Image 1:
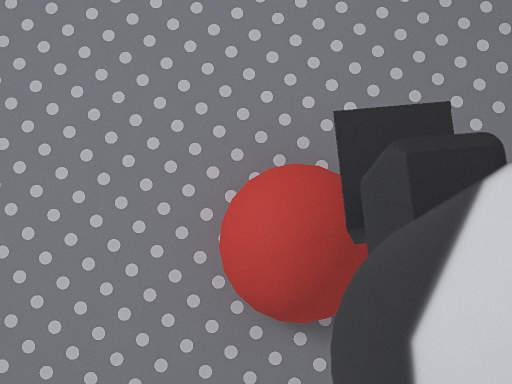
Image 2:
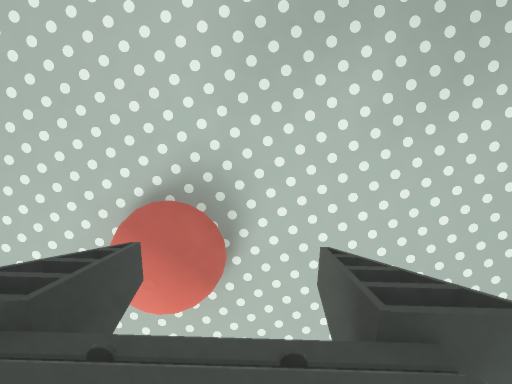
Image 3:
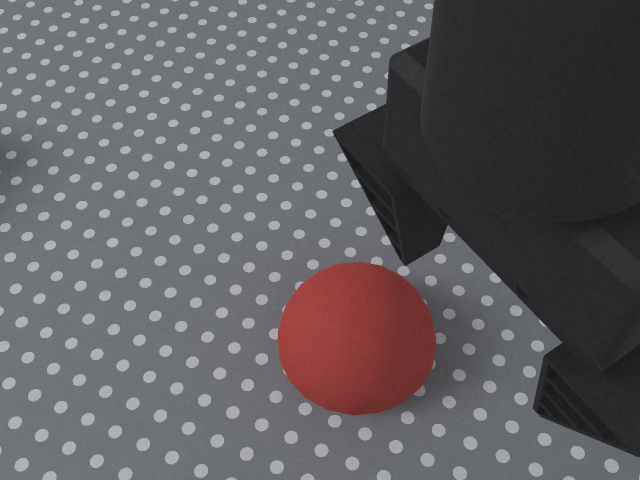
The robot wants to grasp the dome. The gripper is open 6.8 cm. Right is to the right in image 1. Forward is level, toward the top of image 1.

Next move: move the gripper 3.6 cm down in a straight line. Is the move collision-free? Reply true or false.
false
